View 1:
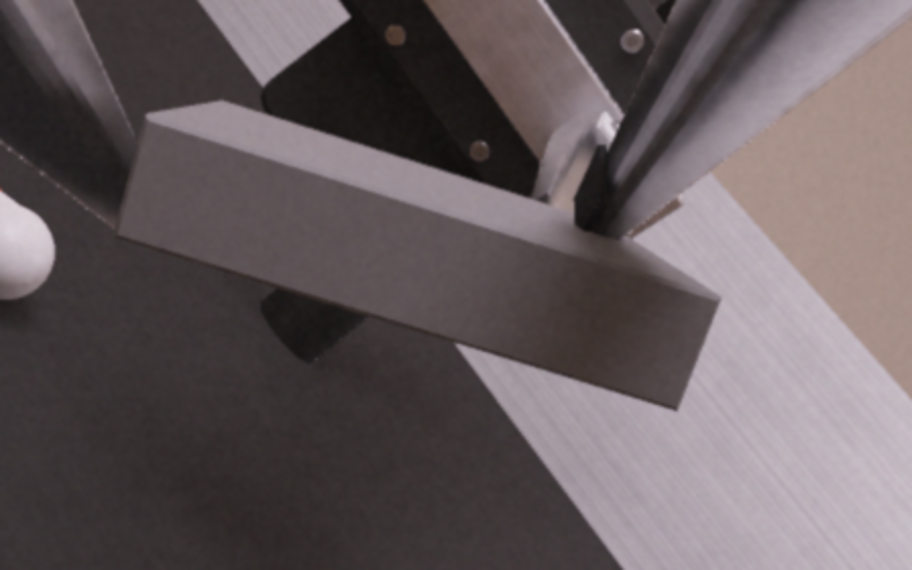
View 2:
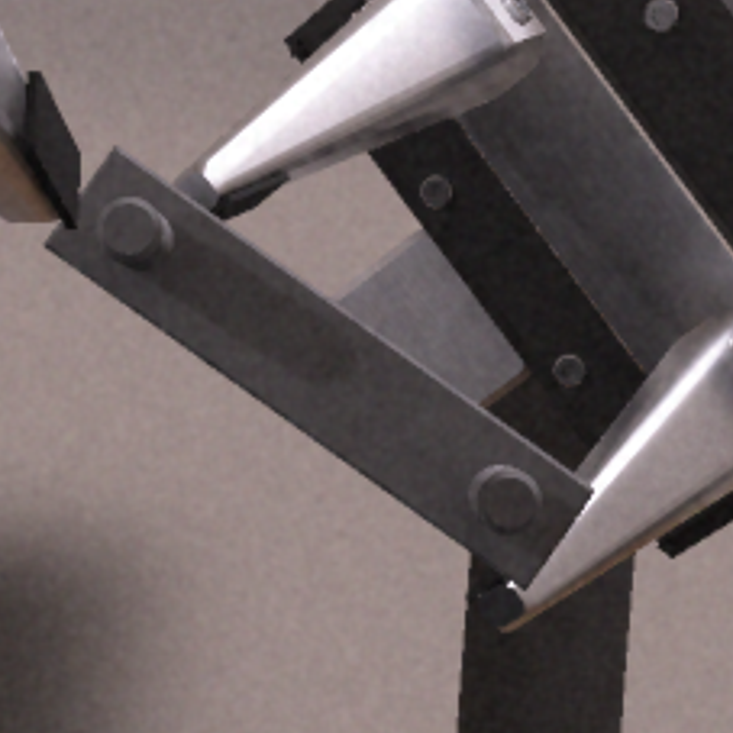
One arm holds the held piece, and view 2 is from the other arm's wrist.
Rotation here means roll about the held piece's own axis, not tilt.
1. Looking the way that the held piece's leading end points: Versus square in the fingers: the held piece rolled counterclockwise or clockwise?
Clockwise
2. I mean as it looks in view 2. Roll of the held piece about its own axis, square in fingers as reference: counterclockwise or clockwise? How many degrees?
18° counterclockwise
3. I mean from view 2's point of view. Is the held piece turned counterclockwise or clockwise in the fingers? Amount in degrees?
18° counterclockwise
